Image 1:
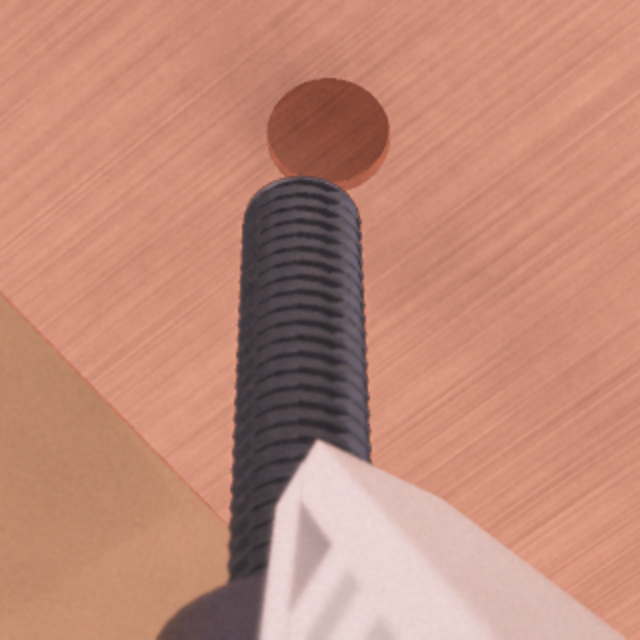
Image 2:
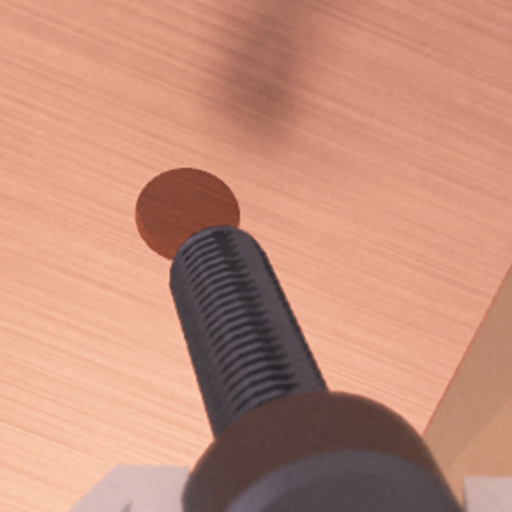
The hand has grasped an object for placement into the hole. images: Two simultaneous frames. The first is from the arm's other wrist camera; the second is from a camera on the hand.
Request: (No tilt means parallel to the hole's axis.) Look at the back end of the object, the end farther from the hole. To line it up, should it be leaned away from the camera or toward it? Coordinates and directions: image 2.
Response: Away
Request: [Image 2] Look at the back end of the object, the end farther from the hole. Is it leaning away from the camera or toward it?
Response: Toward it
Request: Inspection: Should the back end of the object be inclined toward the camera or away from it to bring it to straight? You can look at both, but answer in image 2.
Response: The back end should be inclined 9.0° away from the camera.
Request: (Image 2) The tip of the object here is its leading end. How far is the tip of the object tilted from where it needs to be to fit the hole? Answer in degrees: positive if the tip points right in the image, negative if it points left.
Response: -11.9°
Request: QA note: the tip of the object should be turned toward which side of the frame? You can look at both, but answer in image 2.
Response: Right
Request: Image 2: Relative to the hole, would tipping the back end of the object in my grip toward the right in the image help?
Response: No
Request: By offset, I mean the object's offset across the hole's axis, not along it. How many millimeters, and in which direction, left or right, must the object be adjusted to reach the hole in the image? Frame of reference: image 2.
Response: 3.2 mm, left
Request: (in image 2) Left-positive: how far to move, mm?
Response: 3.2 mm
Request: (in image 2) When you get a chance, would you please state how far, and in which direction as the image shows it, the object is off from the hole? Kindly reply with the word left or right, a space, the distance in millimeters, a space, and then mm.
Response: right 3.2 mm
